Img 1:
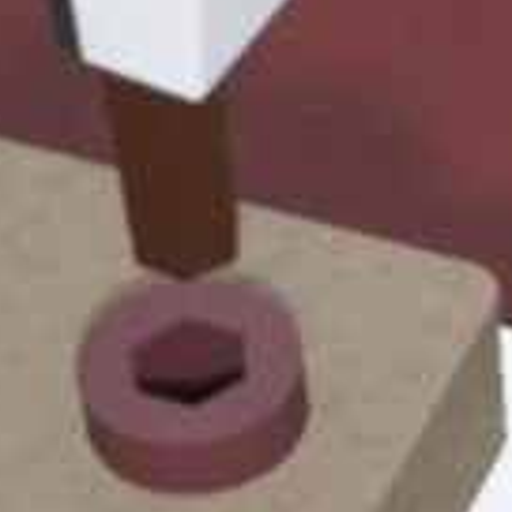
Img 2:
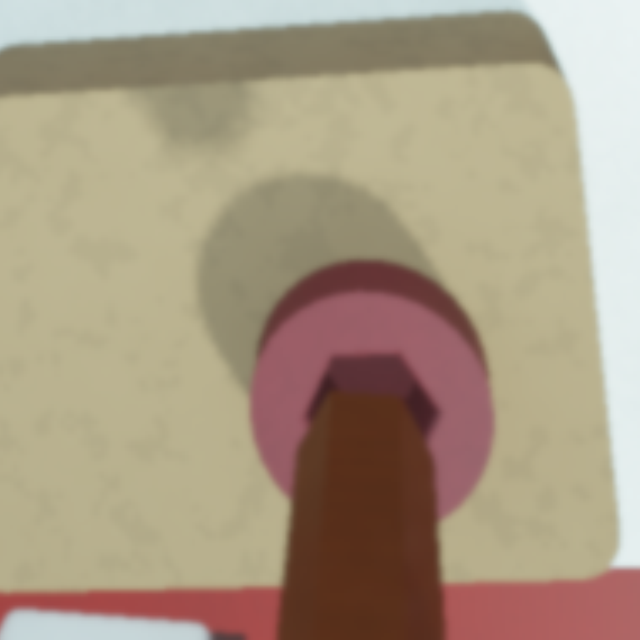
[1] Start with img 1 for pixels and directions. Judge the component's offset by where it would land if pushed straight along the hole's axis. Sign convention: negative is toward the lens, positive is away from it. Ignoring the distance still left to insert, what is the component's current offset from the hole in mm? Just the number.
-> 2.1
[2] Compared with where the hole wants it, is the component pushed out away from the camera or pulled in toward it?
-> Pushed out
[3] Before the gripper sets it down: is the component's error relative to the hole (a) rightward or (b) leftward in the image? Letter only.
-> a
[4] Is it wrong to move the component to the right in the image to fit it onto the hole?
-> Yes
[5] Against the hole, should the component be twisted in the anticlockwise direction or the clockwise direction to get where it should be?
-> anticlockwise
